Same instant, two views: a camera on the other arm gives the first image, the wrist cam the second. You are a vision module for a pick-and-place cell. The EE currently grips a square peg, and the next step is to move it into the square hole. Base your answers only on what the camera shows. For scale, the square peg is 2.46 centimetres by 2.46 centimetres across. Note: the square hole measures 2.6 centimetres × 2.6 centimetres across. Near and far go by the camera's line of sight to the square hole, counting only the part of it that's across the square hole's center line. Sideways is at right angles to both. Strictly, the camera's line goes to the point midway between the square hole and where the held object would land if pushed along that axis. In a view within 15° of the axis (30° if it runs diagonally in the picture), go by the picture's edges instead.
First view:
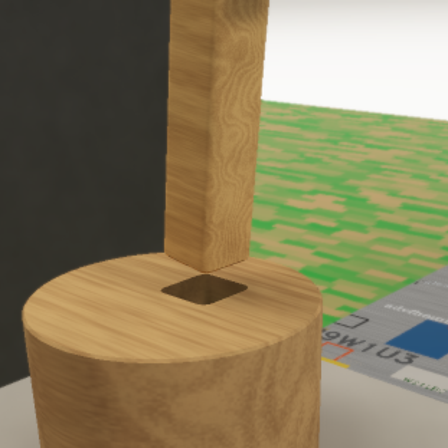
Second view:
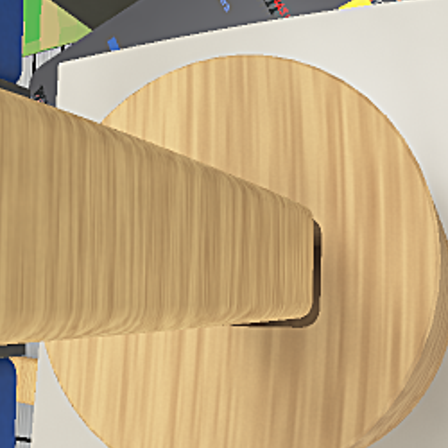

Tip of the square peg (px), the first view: (206, 257)
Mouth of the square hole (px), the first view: (204, 288)
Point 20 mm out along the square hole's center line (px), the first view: (202, 237)
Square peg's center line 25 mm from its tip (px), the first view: (209, 192)
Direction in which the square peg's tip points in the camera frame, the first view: [-0.04, 0.83, 0.55]
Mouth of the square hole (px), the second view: (268, 272)
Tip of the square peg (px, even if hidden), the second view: (261, 260)
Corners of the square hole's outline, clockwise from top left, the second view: (220, 220), (321, 215), (319, 327), (216, 325)
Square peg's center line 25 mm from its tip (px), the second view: (219, 255)
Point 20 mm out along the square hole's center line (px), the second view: (239, 257)
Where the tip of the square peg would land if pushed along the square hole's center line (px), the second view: (277, 269)
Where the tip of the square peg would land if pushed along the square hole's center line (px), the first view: (207, 286)
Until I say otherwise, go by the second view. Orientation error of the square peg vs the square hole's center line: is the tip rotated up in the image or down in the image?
Up
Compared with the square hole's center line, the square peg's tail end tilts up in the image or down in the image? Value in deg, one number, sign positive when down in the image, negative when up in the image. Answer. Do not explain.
6
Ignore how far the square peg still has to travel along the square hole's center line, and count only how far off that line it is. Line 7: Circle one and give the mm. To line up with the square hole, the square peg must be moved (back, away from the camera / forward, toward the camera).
Back, away from the camera, 2 mm
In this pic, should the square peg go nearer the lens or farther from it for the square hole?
Farther
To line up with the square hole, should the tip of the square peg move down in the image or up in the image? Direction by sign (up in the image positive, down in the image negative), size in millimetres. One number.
-2
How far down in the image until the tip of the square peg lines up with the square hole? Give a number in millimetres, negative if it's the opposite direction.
2
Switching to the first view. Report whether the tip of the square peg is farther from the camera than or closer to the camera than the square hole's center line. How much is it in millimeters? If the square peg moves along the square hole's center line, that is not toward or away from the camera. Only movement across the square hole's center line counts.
2 mm farther
